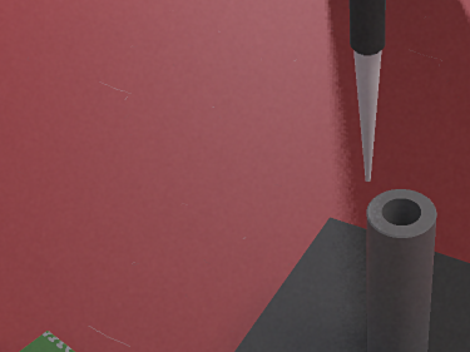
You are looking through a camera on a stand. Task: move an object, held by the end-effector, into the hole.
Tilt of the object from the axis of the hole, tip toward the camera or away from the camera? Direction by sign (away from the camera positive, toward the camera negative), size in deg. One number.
0
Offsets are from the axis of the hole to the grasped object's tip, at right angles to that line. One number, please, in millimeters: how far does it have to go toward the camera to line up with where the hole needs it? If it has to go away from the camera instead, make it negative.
+1.8 mm
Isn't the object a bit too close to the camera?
No
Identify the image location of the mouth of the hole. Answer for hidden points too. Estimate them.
(401,211)
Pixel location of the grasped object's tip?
(367,180)
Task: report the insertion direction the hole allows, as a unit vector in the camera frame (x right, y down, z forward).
[-0.01, 0.74, 0.67]
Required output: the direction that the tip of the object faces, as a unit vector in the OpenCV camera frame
[-0.01, 0.74, 0.67]
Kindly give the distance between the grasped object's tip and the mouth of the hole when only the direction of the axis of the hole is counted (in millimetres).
9.3 mm
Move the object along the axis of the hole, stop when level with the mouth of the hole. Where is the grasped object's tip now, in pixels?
(368,206)
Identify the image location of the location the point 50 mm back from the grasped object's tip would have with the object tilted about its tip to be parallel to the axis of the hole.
(367,11)
